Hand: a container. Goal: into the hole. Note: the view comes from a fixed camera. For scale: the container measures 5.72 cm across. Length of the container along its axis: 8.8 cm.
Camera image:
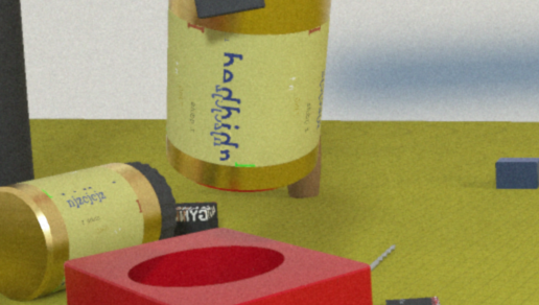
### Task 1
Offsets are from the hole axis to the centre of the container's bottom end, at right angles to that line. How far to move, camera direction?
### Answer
4.7 mm away from the camera.

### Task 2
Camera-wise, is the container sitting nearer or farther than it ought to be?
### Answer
nearer

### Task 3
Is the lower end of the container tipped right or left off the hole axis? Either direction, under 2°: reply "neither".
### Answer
Left

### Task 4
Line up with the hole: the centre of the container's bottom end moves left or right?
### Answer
Left

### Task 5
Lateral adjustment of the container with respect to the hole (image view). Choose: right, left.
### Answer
Left

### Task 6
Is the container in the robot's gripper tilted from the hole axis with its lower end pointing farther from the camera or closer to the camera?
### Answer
Farther

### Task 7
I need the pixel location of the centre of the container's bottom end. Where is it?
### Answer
(242, 157)

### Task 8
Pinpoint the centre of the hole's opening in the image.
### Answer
(207, 264)

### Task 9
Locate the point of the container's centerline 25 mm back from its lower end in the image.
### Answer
(245, 98)

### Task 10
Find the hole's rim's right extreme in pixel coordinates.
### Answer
(284, 257)

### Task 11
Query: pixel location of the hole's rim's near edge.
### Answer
(207, 285)

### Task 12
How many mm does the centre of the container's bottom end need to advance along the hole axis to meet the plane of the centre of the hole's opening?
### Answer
41.7 mm

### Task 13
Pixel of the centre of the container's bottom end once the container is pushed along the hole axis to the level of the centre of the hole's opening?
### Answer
(249, 263)
